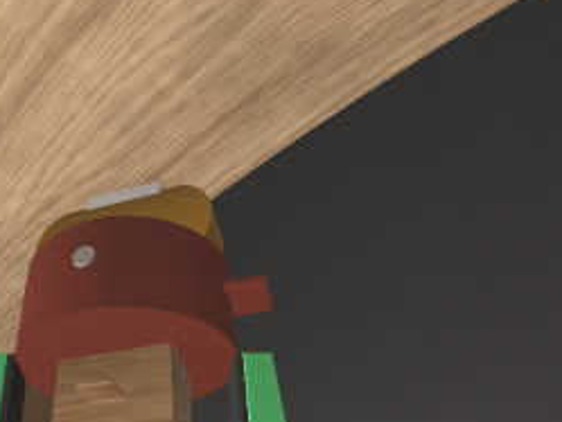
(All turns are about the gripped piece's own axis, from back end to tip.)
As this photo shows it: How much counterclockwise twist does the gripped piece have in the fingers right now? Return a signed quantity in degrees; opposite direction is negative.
18

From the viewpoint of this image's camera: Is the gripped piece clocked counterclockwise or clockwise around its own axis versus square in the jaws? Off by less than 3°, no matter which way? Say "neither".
counterclockwise

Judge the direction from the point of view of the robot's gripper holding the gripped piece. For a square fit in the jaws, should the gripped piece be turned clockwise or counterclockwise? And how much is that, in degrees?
18° clockwise
